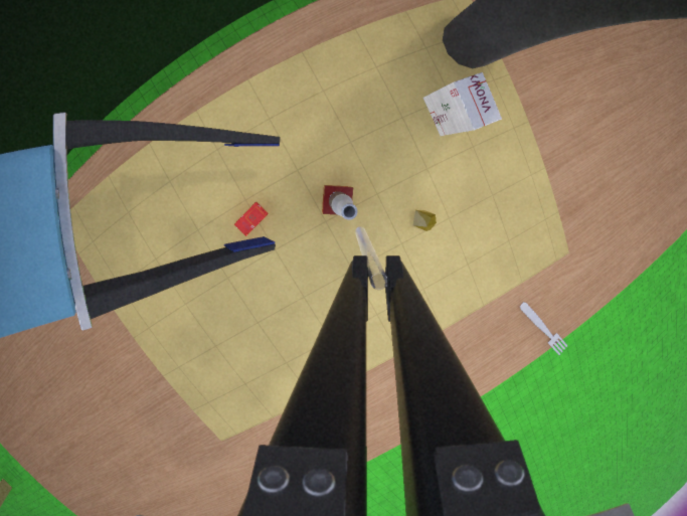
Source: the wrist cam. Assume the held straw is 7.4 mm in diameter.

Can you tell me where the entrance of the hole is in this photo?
(349, 211)
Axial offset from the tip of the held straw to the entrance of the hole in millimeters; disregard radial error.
Unclear from nearly end-on: about 0 to 12 mm. A side view would settle it.
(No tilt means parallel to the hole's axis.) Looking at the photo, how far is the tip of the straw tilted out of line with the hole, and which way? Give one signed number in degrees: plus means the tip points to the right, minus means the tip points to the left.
4.9°
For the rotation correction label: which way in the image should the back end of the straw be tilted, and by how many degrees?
Right, 4.9°
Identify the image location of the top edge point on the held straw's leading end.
(360, 226)
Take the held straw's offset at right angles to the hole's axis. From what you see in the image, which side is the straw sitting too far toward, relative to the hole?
The right
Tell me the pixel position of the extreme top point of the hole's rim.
(349, 205)
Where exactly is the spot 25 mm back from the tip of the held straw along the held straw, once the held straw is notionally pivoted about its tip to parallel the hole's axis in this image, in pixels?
(366, 238)
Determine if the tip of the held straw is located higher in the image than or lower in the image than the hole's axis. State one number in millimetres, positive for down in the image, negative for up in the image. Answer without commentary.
13.8
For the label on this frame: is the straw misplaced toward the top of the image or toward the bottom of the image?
Bottom
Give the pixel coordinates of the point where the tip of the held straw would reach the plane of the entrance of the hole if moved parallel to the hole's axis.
(359, 230)
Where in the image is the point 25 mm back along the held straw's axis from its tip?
(363, 238)
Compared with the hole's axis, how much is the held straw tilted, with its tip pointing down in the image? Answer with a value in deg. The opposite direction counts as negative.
-0.1
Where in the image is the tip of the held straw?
(360, 231)
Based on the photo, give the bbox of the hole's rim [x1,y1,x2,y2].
[343, 205, 355, 217]
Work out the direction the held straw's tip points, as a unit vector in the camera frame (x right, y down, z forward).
[-0.08, -0.32, 0.94]
